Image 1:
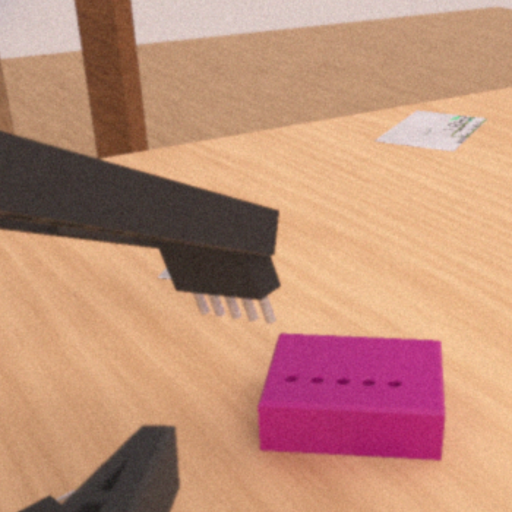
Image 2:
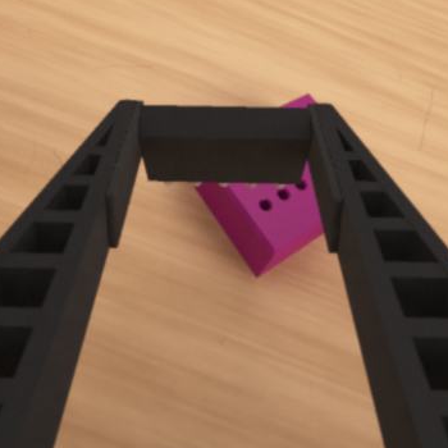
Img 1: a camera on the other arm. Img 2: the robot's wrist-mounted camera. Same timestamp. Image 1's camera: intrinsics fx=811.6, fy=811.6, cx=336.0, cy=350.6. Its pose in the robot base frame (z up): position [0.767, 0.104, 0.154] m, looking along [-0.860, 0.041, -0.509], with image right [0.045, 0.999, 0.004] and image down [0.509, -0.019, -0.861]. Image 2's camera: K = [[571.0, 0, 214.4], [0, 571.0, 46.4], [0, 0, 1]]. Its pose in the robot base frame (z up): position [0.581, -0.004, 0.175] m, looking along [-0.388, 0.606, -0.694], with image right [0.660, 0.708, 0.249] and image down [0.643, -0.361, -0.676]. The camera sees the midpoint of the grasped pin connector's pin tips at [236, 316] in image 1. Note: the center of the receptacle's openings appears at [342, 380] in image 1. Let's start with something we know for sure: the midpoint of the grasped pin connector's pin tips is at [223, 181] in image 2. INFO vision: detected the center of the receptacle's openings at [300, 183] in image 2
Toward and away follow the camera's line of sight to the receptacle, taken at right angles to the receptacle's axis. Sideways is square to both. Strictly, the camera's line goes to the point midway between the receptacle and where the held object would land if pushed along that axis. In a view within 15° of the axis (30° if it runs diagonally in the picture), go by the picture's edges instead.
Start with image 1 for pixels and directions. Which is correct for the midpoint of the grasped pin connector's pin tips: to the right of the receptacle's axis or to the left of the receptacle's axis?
left

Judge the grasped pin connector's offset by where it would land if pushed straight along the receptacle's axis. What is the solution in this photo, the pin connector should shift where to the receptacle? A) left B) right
B

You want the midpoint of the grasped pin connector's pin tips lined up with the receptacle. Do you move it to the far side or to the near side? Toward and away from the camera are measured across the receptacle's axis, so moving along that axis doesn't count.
near side

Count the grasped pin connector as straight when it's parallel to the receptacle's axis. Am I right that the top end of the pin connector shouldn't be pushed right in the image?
No

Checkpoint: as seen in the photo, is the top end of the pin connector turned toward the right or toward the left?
left

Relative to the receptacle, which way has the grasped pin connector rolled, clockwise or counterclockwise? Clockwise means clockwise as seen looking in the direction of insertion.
clockwise

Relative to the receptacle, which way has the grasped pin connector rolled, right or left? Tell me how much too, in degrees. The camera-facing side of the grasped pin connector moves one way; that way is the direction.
left, 36 degrees

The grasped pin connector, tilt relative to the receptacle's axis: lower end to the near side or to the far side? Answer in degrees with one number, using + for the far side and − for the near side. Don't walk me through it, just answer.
-5

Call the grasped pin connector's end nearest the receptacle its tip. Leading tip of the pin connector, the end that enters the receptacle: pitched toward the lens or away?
Toward the lens
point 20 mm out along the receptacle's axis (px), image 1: [342, 323]
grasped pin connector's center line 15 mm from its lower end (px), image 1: [220, 273]
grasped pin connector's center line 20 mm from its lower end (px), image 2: [224, 150]
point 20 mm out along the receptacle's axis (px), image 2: [323, 151]
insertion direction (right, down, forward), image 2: [-0.25, 0.68, 0.69]
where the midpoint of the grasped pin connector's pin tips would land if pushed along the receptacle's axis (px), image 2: [209, 209]
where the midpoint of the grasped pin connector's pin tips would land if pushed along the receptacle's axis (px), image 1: [239, 363]
